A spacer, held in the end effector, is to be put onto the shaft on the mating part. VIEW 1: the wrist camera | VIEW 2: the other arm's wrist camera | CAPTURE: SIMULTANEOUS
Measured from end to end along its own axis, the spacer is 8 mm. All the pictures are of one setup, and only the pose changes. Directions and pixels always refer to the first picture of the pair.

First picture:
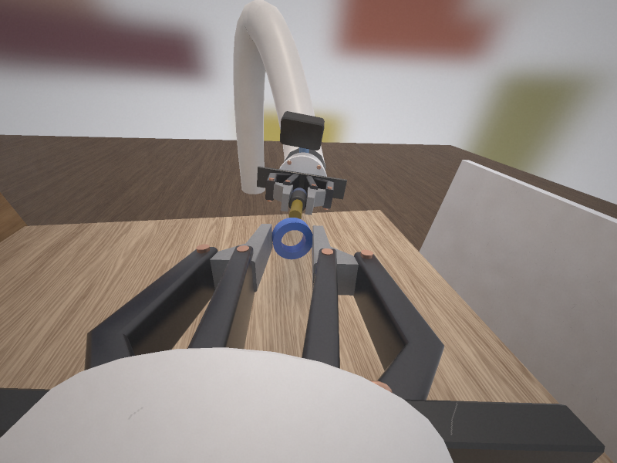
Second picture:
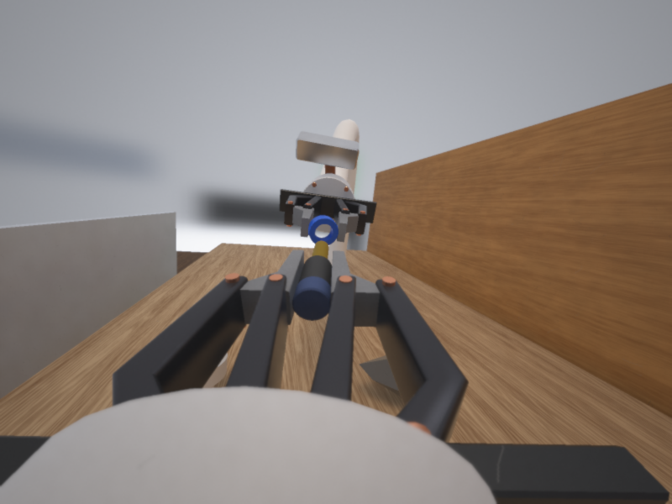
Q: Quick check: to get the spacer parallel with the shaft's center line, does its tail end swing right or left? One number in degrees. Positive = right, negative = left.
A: -14

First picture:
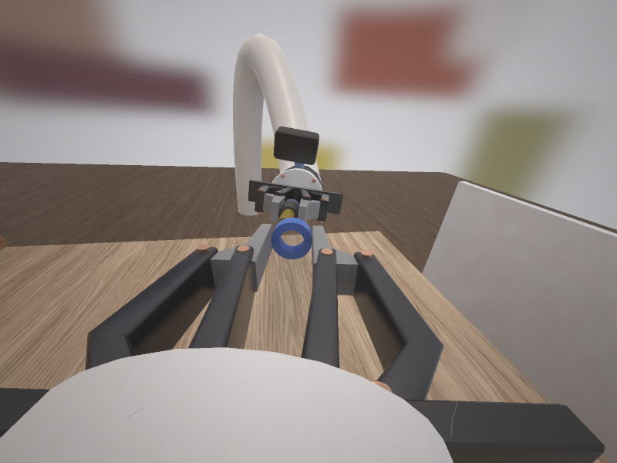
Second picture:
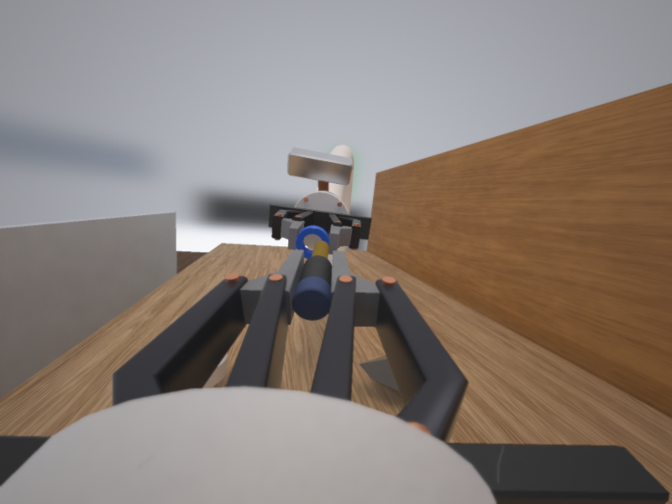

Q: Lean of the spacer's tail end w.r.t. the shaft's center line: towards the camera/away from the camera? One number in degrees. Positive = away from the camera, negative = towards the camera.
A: +6

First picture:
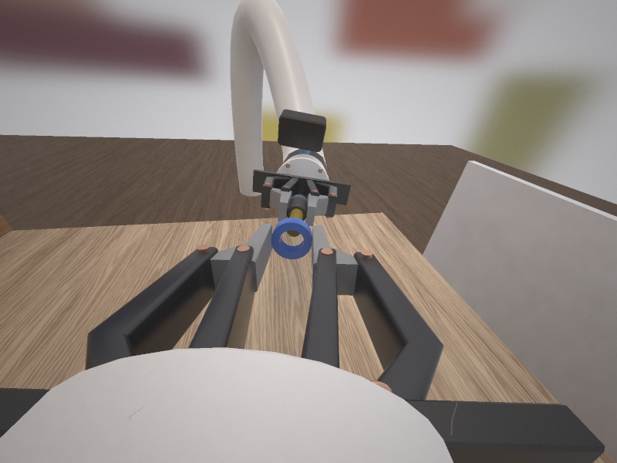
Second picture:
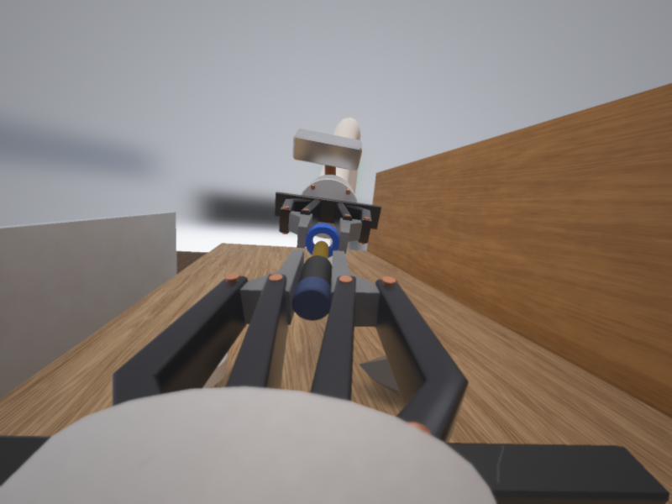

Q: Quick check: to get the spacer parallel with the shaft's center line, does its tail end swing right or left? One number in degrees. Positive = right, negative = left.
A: 0

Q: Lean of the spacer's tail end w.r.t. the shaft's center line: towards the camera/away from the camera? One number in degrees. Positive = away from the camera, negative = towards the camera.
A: 0

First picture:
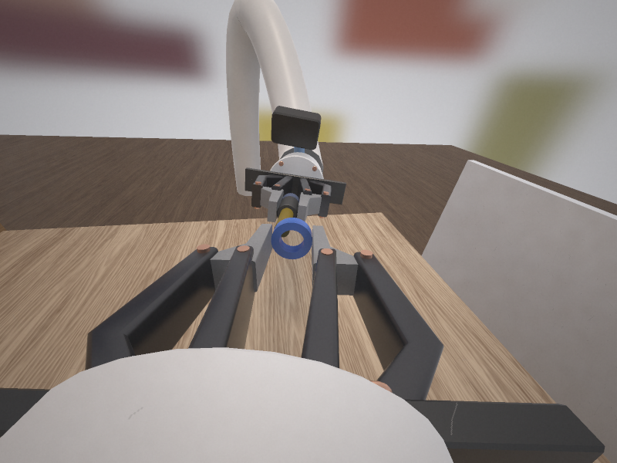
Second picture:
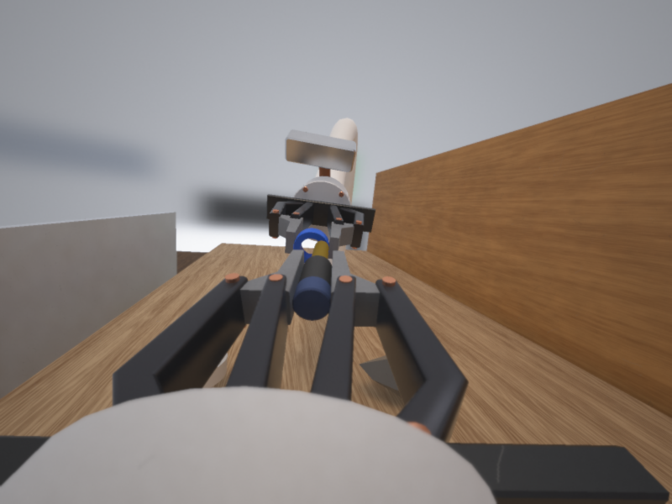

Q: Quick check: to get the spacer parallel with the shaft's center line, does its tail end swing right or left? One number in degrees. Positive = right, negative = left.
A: 0
